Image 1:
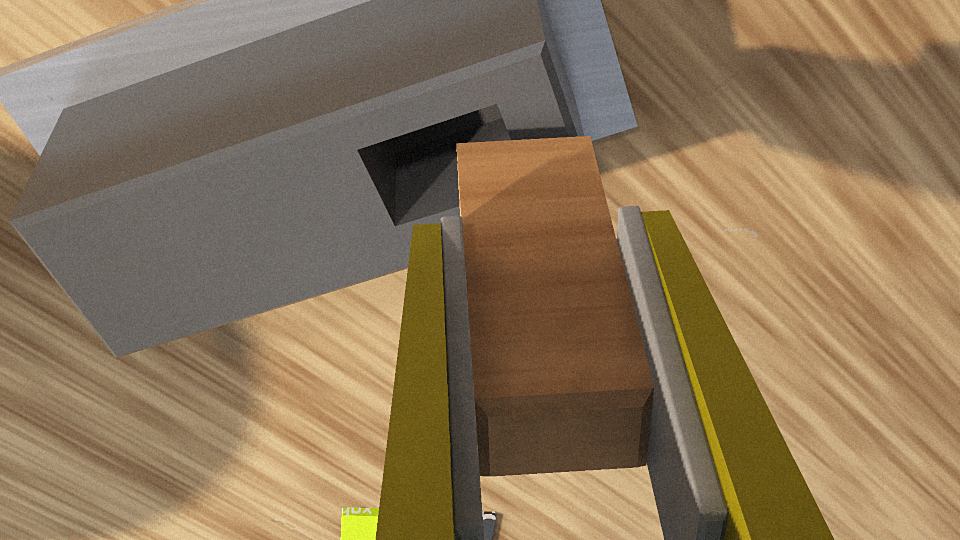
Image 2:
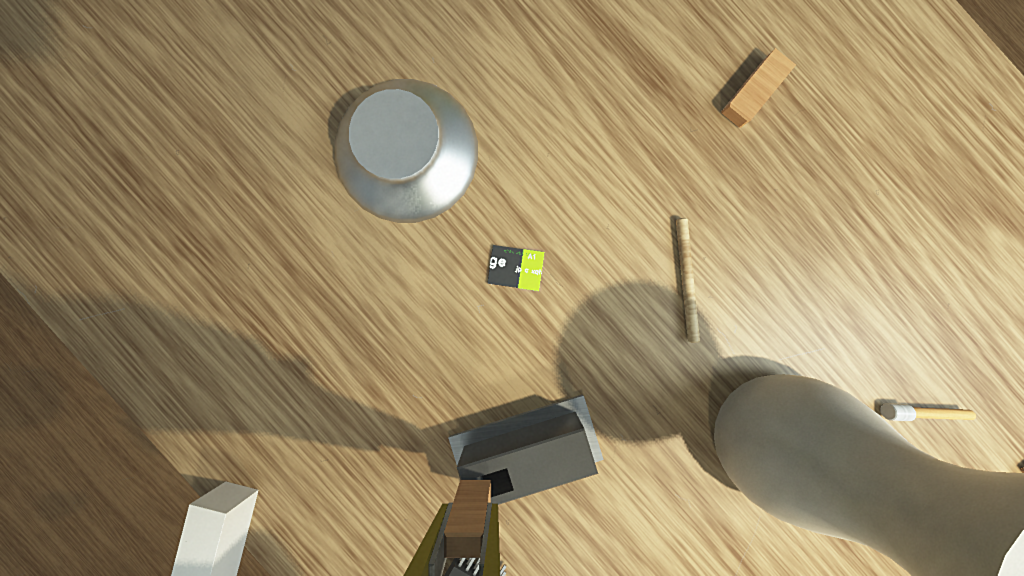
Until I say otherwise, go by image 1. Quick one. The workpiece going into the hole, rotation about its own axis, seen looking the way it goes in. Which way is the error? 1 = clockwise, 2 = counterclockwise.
1
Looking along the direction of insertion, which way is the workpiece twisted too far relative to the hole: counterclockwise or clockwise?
clockwise
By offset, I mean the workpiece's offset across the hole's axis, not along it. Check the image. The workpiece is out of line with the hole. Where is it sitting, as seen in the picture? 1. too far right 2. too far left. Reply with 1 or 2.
1
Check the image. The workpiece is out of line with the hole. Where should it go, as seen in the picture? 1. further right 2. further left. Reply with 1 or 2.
2
